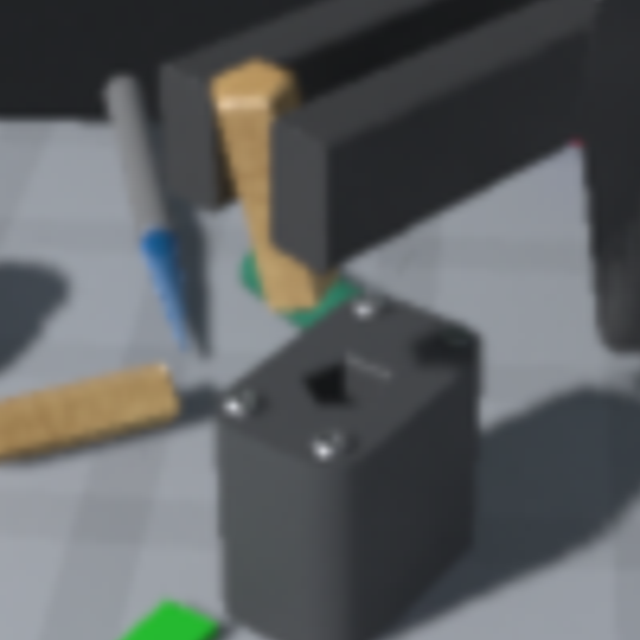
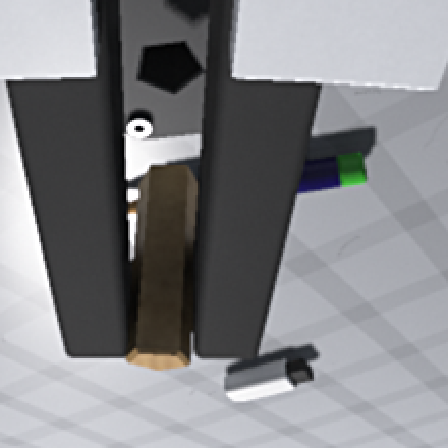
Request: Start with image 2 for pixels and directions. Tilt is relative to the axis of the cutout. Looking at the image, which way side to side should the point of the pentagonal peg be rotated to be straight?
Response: Left

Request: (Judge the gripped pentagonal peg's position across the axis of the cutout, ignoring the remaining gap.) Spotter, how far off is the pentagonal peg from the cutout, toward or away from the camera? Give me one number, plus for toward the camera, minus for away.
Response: -10.1 mm

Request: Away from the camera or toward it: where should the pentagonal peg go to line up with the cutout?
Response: Toward it

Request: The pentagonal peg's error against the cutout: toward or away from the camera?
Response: Away

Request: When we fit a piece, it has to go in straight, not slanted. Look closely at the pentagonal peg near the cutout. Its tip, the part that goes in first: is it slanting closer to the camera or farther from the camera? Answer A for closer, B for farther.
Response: A

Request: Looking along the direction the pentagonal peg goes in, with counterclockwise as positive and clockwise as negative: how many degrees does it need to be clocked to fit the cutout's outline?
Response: 10°

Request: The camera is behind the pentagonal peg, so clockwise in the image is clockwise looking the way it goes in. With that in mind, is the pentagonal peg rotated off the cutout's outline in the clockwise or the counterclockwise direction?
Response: It's rotated off in the clockwise direction.
